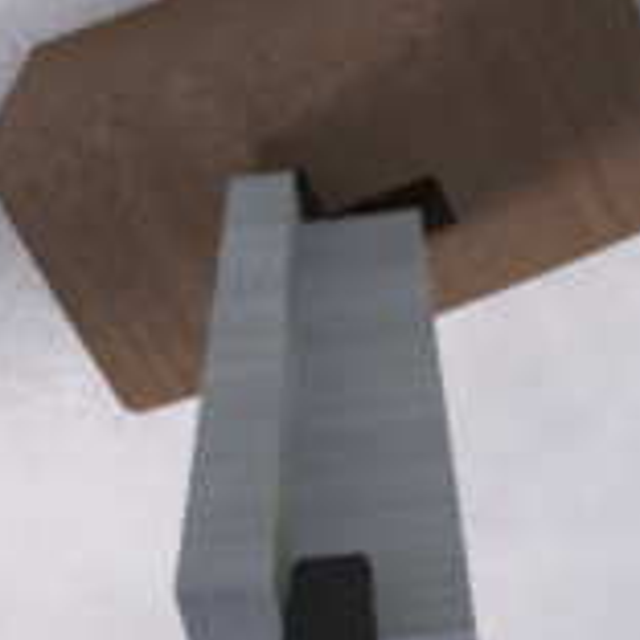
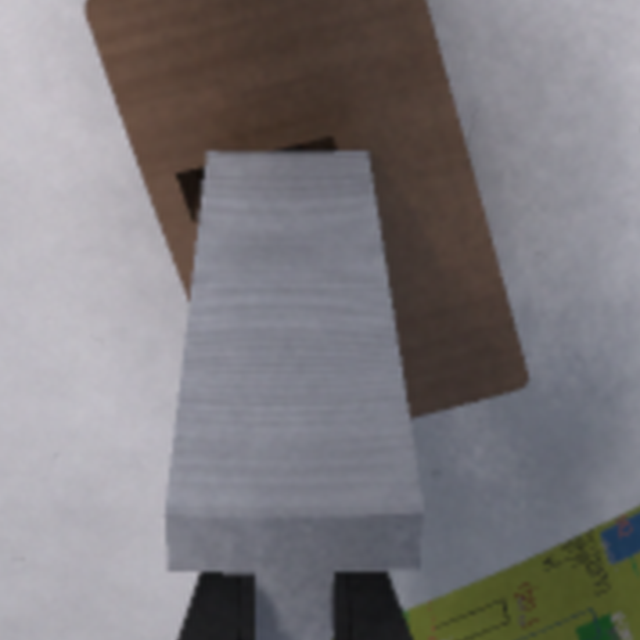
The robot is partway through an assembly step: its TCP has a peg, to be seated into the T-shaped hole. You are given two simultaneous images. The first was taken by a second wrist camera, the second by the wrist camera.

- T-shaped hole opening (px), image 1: (361, 231)
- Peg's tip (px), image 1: (333, 243)
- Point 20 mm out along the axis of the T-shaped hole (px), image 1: (364, 293)
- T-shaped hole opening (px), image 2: (275, 221)
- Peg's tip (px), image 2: (287, 219)
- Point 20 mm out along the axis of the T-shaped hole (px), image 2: (275, 277)
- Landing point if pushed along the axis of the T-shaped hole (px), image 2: (287, 202)
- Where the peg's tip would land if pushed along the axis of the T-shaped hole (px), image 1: (333, 223)
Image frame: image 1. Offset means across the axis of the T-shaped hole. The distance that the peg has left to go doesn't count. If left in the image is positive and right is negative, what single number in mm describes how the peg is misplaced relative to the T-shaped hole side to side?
+4 mm
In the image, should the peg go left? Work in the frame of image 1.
No
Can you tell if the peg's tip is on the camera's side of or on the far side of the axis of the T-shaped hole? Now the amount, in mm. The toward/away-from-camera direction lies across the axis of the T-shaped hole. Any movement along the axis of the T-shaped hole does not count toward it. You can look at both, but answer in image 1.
2 mm to the camera's side
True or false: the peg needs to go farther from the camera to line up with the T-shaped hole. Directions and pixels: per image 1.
True
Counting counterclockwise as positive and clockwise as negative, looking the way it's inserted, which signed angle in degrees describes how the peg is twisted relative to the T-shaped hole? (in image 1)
-16°
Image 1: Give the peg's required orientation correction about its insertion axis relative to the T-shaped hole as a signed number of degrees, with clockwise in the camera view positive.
-16°
